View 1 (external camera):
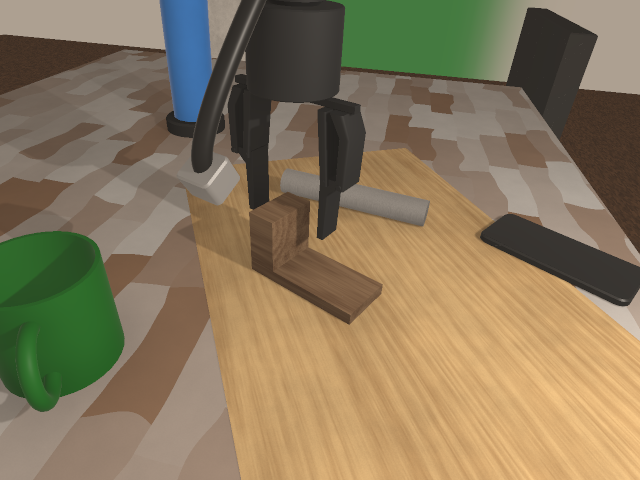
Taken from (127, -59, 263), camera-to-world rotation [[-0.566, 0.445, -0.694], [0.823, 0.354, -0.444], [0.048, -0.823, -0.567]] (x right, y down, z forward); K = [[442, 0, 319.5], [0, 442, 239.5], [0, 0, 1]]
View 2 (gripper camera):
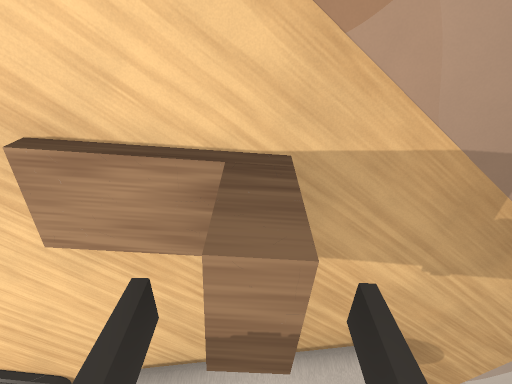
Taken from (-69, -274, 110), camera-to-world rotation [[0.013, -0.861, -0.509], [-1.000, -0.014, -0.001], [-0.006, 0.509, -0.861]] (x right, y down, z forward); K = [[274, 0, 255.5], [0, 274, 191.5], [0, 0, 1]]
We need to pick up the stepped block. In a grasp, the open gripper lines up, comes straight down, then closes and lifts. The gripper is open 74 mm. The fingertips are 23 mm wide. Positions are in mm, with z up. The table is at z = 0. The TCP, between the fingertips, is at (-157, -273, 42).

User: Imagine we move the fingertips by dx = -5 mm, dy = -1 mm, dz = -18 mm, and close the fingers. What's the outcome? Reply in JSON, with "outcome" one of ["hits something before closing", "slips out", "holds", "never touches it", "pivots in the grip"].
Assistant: {"outcome": "holds"}
